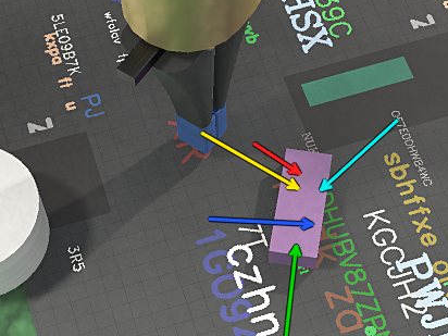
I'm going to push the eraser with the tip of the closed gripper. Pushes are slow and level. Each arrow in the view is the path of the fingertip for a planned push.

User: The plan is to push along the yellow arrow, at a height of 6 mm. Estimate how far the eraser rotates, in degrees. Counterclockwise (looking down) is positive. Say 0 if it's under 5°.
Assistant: -28
